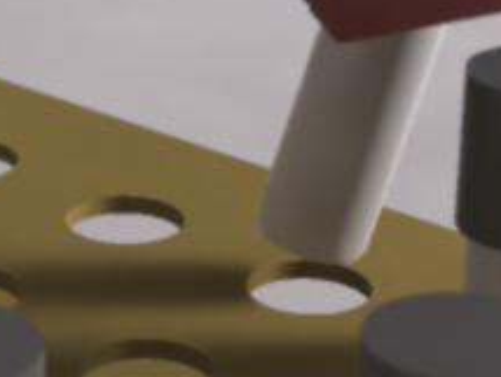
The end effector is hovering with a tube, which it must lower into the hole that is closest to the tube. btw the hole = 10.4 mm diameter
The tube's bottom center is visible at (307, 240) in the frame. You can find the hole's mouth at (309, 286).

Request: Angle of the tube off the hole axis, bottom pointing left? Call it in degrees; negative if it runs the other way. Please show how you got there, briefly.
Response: Bottom at (307, 240)
10 mm back along its center line: (346, 129)
If it were straight, that would be at (313, 126)
The difference has a component of 33.5 px right
At about 12.54 px/mm, that's 33.5 / 12.54 = 2.7 mm
Its tail end leans asin(2.7 / 10) = 16° that way, so its bottom points left
Final answer: 16

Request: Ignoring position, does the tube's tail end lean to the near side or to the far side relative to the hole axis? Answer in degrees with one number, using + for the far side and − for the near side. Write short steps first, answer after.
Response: If it were straight, the tube would be seen about 66° from end-on
It's seen about 70° from end-on
Its tail end leans 70 - 66 = 4° to the far side, so its bottom points to the near side
Final answer: 4

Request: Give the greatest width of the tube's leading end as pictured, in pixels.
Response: 103 px

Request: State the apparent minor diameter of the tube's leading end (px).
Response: 35 px

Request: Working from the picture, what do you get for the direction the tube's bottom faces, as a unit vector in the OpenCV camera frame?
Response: [-0.30, 0.90, 0.33]

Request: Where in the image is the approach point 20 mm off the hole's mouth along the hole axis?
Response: (320, 55)

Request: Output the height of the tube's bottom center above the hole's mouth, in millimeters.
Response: 3.8 mm

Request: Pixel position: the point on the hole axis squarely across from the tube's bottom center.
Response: (311, 243)

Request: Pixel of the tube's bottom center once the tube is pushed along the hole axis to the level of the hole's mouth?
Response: (305, 283)

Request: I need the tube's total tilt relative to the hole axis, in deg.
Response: 16°
